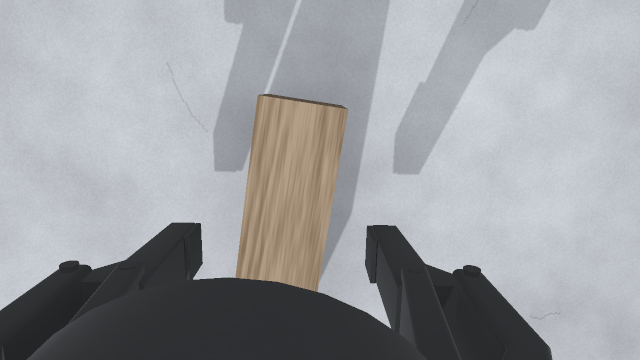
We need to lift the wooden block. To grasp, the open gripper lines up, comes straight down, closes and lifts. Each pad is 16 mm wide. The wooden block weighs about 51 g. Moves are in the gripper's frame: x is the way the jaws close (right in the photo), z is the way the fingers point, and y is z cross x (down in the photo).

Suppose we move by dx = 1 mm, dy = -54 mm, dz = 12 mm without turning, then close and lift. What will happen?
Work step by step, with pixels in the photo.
Open fingertips: [207, 93] and [371, 97]
Their height above the table: 11 mm
Way in: clear.
The fingers overlap it by 21 mm from their tips.
Width at the pads: 29 mm
Once gripped, the pads press on it head-on.
Weight: about 51 g
Center of mass: [287, 217], 43 mm horizontally from the middle of where it's gripped
The pads can hold that.
Answer: It's held firmly, and lifts cleanly.
